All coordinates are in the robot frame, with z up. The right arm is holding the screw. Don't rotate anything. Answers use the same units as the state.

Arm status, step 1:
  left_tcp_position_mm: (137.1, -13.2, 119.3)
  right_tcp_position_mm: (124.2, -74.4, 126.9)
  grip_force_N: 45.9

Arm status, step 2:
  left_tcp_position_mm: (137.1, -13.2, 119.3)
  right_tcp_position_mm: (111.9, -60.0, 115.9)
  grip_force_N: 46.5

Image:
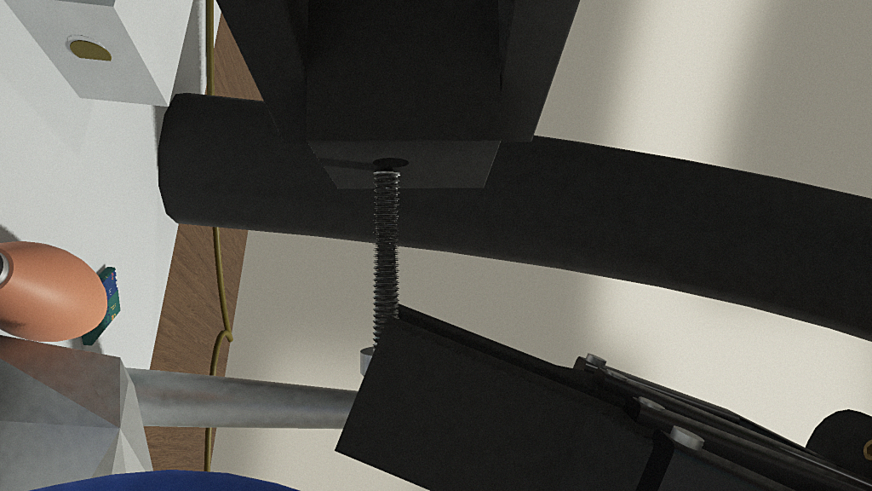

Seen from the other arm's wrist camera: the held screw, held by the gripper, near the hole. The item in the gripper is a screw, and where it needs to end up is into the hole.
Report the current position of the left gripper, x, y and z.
(137.1, -13.2, 119.3)
